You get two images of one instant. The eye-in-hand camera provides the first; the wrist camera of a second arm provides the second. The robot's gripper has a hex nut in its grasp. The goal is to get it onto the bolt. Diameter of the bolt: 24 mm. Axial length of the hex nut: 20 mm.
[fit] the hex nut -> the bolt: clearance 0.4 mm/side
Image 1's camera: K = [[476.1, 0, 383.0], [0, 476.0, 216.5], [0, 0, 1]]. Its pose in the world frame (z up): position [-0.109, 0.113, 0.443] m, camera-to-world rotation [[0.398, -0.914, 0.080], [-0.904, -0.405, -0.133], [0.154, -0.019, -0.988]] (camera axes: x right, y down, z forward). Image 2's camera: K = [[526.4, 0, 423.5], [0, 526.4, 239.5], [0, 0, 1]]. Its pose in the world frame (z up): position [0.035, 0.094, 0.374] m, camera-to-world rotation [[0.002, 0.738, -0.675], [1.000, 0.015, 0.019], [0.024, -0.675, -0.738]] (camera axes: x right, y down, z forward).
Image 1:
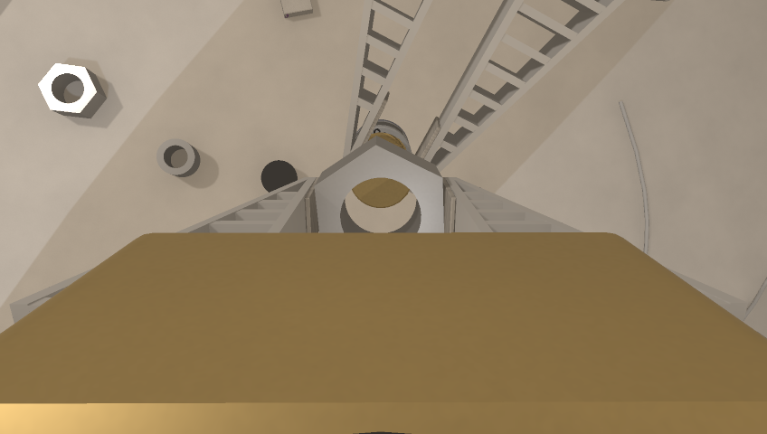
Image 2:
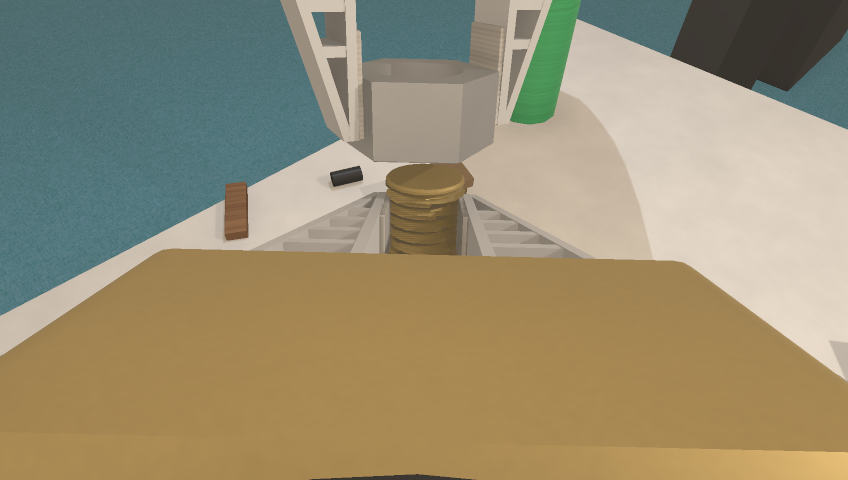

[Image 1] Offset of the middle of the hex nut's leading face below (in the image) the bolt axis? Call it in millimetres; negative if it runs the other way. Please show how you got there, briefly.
Leading end at [380, 199], bolt at [380, 178]
Gap along the axis ≈ 8.6 mm
Pushed straight on, it lands at [380, 193]
Its miss has a component of 15.3 px down in the image
Scale that way ≈ 2.69 px/mm
Offset = 15.3 / 2.69 = 5.7 mm
So: 5.7
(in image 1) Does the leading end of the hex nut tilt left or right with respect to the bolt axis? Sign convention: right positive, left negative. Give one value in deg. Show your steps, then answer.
Leading end at [380, 199]
20 mm back along its center line: [380, 216]
If it were straight, that would be at [380, 216]
The difference has a component of 0.0 px left
At about 3.26 px/mm, that's 0.0 / 3.26 = 0.0 mm
Its tail end leans asin(0.0 / 20) = 0° that way
So: 0
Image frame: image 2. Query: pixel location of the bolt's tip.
[425, 175]
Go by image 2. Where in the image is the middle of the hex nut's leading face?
[417, 141]
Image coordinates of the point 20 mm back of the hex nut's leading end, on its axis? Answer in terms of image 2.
[418, 71]
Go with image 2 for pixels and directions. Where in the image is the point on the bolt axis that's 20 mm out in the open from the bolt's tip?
[426, 107]
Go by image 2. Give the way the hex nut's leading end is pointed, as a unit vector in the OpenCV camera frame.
[-0.02, 0.89, 0.46]
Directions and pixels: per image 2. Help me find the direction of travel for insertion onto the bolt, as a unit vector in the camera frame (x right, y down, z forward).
[-0.02, 0.89, 0.46]
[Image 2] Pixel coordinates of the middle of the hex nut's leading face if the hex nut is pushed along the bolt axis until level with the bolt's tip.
[417, 169]
